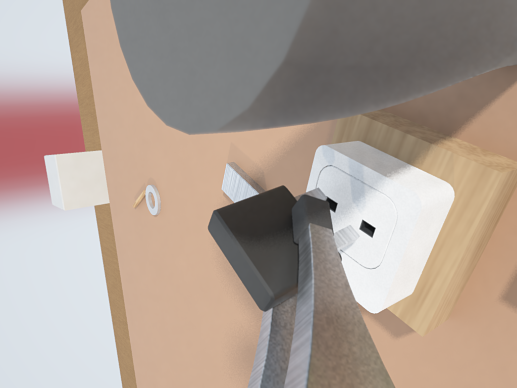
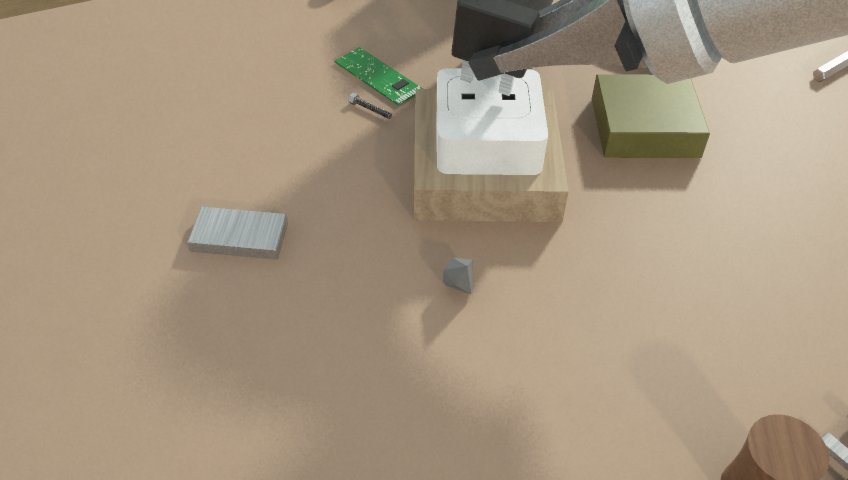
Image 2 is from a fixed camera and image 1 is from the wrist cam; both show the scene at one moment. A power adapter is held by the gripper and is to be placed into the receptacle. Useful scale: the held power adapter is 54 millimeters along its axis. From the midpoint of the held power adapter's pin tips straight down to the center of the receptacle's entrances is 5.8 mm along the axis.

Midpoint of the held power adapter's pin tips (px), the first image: (337, 213)
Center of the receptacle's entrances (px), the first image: (348, 215)
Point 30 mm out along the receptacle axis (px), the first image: (299, 230)
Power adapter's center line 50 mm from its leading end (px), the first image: (246, 255)
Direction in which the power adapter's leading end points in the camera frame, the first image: [0.78, -0.28, 0.56]
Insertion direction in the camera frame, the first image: [0.79, -0.16, 0.59]
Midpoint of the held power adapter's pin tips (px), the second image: (485, 86)
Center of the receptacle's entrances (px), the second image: (488, 96)
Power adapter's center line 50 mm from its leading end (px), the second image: (497, 13)
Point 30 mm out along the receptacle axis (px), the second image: (492, 51)
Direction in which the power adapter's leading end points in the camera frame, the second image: [-0.06, 0.57, 0.82]
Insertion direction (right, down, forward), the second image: [-0.02, 0.67, 0.74]
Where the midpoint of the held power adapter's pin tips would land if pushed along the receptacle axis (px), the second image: (484, 94)
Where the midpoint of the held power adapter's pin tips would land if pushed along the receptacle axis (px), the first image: (346, 210)

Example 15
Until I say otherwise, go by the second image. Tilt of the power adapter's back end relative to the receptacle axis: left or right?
Right

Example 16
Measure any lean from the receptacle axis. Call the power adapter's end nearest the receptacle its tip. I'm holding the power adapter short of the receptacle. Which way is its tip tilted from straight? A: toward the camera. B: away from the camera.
B

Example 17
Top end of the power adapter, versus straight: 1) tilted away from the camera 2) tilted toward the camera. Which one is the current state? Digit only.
2

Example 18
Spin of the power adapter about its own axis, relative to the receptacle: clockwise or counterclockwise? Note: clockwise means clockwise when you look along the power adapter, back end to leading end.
Clockwise

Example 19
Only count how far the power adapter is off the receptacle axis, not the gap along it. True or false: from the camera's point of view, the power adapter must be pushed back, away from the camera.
False

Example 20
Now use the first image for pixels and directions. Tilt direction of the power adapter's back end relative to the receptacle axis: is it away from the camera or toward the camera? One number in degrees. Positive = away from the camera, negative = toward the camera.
2.7

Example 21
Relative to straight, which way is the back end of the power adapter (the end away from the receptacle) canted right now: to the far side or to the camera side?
Far side
